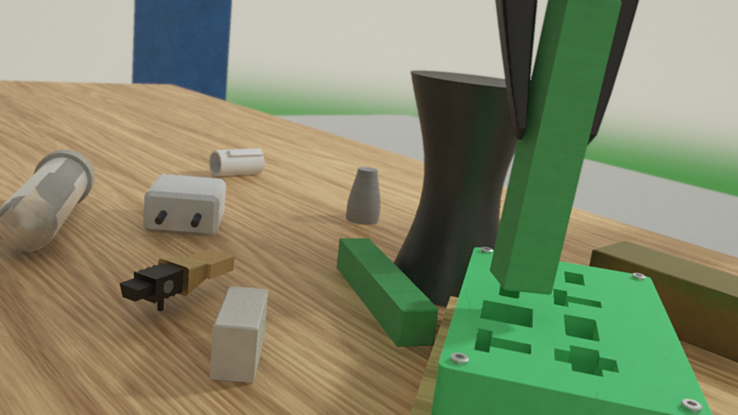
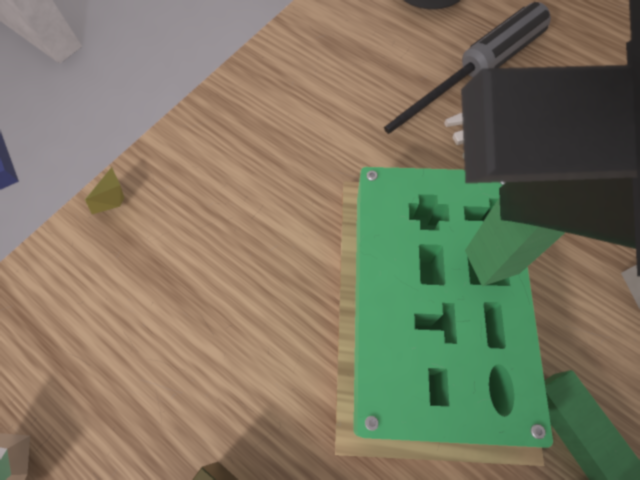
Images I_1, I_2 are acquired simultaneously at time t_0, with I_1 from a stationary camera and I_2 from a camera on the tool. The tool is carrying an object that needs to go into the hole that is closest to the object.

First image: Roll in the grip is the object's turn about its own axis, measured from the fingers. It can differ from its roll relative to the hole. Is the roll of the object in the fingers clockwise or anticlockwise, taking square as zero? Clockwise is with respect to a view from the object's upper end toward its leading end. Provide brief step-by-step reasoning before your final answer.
Across its leading end, its midline runs from (497, 281) to (540, 285)
Square in the fingers, that would run from (496, 279) to (541, 288)
So it's rolled about 14° anticlockwise
Final answer: anticlockwise
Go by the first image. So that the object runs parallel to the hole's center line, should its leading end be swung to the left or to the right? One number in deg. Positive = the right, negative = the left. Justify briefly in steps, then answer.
Leading end at (519, 283)
50 mm back along its center line: (552, 139)
If it were straight, that would be at (544, 138)
The difference has a component of 7.7 px to the right
At about 3.18 px/mm, that's 7.7 / 3.18 = 2.4 mm
Its upper end leans asin(2.4 / 50) = 3° that way, so its leading end points to the left
Final answer: 3
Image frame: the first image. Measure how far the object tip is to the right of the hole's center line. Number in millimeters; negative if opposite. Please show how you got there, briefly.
Leading end at (519, 283), hole at (507, 313)
Gap along the axis ≈ 10.6 mm
Pushed straight in, it lands at (514, 312)
Its miss has a component of 7.0 px to the right
Scale that way ≈ 2.99 px/mm
Offset = 7.0 / 2.99 = 2.3 mm
Final answer: 2.3
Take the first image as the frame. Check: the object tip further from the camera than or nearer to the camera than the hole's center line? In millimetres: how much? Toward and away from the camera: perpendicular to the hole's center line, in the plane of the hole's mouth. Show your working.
The first image: leading end at (519, 283), hole at (507, 313)
The second image: leading end at (491, 262), hole at (488, 266)
Let g be the gap along the axis, d the offset away from the first image's camera, and s the offset to the right in the first image
s ≈ 2.3 mm
In the first image it looks 10.6 mm out along the axis: 0.93 g + 0.36 d = 10.6
In the second image it looks 2.1 mm out along the axis: 0.46 g - 0.64 d - 0.61 s = 2.1
Solving: g = 10.6 mm, d = 2.1 mm
Final answer: further, 2.1 mm
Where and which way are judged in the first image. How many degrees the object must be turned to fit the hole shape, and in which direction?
20° clockwise
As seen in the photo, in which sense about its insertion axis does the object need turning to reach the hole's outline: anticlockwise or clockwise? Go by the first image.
clockwise
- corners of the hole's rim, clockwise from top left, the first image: (483, 299), (533, 309), (532, 328), (479, 317)
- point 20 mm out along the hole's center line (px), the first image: (516, 257)
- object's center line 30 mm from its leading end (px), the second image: (516, 233)
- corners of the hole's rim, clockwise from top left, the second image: (466, 247), (505, 248), (510, 286), (469, 284)
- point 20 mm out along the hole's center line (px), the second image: (504, 249)
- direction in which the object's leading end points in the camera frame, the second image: [0.06, 0.39, 0.92]
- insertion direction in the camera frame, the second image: [0.02, 0.39, 0.92]
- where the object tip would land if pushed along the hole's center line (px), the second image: (483, 270)
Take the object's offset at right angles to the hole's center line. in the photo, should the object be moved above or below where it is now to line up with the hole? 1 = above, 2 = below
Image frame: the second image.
1
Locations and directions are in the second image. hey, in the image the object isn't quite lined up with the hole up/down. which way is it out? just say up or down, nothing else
down
